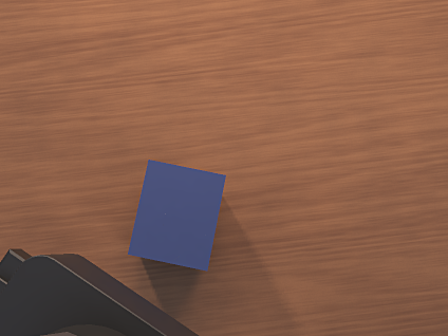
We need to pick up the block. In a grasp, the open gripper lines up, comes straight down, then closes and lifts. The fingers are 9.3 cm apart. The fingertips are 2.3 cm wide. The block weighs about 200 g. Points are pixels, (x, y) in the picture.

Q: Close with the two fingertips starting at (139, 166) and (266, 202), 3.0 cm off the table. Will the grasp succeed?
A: Yes
